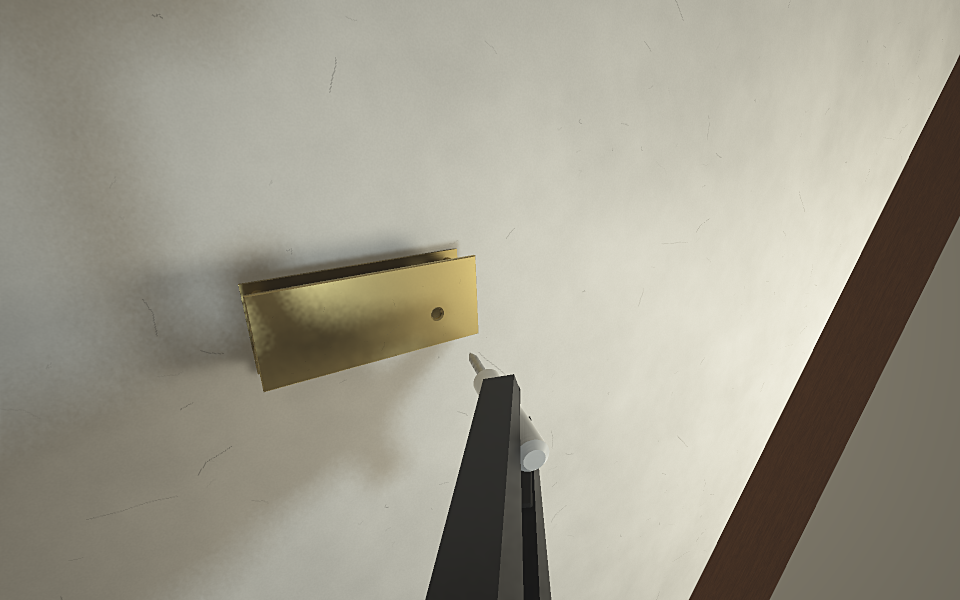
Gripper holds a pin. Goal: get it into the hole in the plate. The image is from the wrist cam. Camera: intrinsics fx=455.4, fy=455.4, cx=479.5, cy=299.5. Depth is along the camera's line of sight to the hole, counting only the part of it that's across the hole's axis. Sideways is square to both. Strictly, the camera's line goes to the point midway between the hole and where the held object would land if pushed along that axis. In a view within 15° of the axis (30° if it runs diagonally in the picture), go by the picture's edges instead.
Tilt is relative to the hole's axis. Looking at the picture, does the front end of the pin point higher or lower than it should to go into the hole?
higher
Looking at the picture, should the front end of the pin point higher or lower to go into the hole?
lower
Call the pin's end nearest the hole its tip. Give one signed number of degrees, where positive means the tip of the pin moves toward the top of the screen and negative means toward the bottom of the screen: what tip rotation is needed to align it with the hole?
-11
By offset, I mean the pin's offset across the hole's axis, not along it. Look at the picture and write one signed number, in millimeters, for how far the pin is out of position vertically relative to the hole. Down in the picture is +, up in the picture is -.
+6.1 mm
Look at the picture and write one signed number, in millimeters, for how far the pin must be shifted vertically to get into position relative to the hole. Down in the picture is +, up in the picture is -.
-6.1 mm
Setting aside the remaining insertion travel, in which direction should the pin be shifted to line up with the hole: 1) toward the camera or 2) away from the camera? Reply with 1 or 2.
1
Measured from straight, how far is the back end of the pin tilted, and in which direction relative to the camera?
11°, toward the camera
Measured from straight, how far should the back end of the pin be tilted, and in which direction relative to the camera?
11°, away from the camera
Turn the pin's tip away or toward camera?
toward
